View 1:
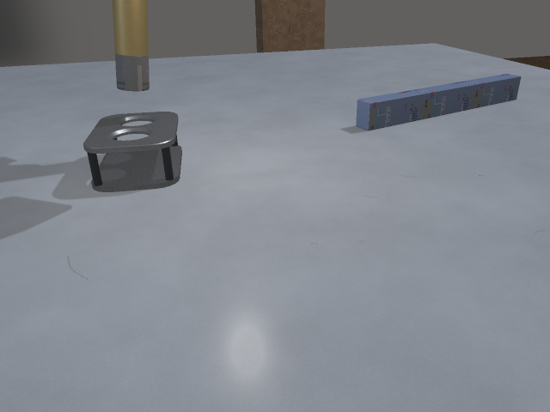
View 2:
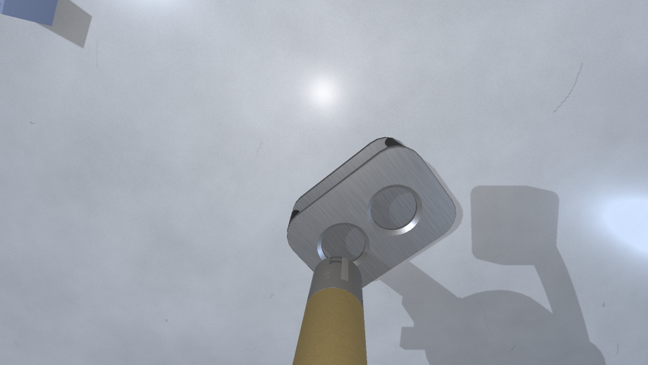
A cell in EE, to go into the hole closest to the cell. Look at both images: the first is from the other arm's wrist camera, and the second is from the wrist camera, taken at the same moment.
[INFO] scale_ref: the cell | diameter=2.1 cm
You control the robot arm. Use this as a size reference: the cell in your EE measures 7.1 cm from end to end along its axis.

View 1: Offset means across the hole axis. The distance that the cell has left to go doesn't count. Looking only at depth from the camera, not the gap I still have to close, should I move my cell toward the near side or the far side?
Toward the near side.
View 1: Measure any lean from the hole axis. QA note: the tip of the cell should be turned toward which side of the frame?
Right
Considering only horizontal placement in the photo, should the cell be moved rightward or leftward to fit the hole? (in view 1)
It should be moved leftward.
